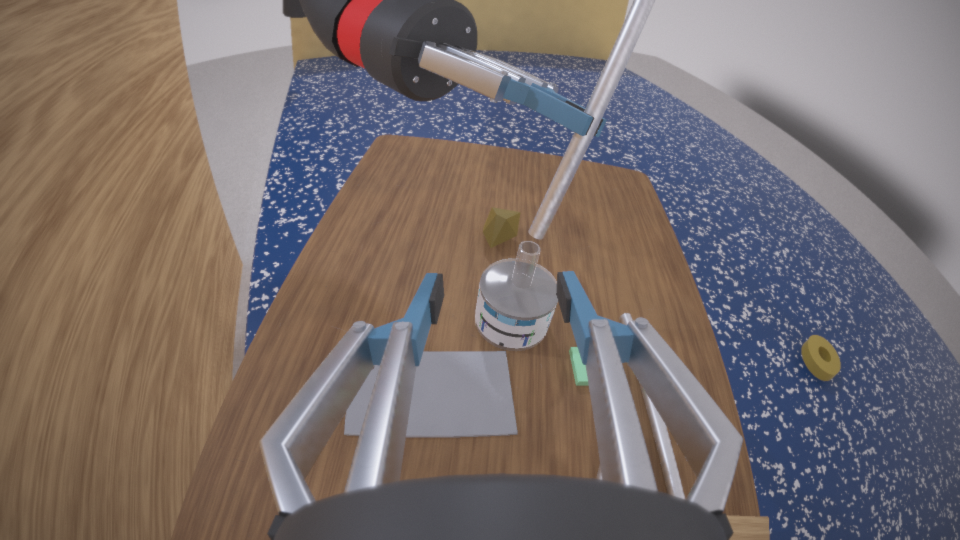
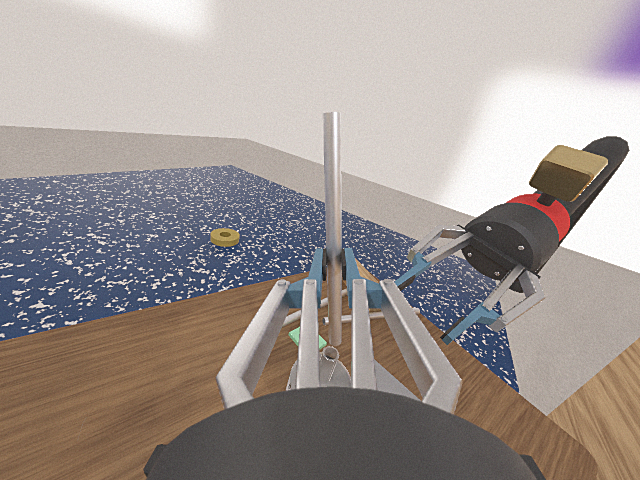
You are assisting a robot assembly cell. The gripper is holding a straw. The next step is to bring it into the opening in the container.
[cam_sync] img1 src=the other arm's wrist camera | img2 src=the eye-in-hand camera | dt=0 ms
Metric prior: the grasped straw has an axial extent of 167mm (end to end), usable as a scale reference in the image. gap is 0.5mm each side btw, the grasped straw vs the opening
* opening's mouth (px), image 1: [529, 247]
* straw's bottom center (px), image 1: [535, 234]
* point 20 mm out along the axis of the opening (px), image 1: [535, 223]
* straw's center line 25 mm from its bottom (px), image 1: [552, 200]
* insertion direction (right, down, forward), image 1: [-0.10, 0.72, 0.68]
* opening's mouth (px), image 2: [331, 353]
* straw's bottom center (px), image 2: [335, 341]
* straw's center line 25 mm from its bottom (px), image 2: [334, 316]
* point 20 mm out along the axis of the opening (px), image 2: [337, 336]
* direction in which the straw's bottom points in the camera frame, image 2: [0.03, 0.92, 0.39]
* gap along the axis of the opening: 12.6 mm
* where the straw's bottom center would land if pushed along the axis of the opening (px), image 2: [331, 351]
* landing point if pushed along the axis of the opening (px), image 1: [532, 249]

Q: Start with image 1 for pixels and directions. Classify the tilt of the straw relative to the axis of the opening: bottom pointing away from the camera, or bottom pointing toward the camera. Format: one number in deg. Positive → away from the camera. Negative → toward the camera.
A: -10.9

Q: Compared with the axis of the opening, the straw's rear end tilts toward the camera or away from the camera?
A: away

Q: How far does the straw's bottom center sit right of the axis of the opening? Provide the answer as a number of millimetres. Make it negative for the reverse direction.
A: 1.7

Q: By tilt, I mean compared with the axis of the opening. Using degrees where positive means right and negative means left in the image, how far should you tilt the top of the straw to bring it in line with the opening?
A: -11.1°

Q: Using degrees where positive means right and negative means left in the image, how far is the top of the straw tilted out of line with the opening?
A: 11.1°

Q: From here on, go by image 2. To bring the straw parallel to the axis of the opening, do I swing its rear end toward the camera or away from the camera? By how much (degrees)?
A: 0.2° toward
